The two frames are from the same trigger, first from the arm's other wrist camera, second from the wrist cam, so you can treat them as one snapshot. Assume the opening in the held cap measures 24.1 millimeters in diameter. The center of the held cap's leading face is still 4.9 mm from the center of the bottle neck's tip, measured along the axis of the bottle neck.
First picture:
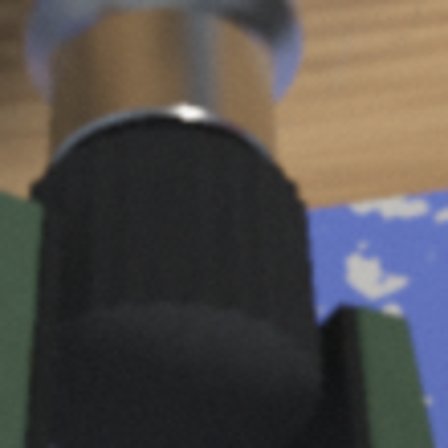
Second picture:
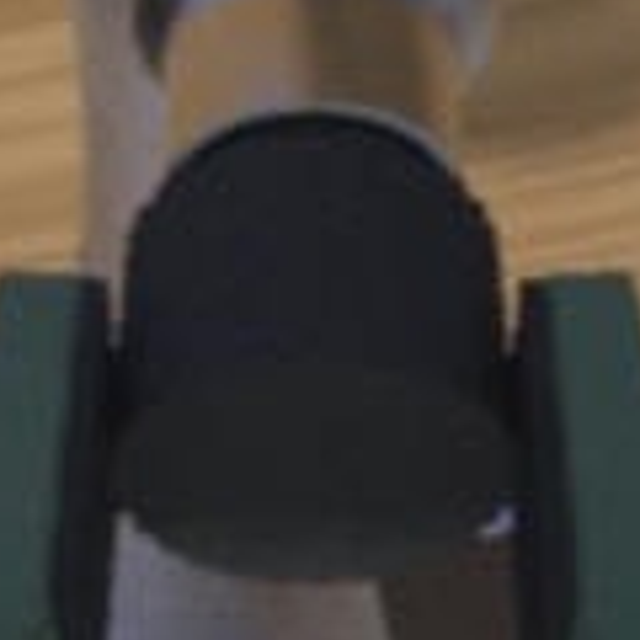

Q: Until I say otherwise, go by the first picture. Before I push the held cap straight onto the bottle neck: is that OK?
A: Yes. It's lined up and straight, so guide it straight on.

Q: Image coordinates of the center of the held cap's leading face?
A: x=164, y=226

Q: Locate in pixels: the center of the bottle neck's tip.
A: x=162, y=192

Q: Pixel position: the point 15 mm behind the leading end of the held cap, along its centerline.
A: x=163, y=348

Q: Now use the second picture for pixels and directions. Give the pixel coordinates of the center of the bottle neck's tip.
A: x=312, y=211

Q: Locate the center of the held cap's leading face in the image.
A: x=312, y=260

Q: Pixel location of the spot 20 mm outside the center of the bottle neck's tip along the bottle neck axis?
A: x=312, y=419

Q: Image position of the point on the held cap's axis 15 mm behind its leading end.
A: x=313, y=419

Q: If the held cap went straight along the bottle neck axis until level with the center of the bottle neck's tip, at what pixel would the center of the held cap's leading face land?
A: x=312, y=213

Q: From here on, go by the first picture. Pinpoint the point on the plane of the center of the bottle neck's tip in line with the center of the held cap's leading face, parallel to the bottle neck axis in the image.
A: x=164, y=190

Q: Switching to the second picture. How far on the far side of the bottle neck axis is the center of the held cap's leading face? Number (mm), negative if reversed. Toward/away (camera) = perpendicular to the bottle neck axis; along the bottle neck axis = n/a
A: 0.3

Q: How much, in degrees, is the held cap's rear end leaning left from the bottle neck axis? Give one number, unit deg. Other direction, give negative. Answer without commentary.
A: 0
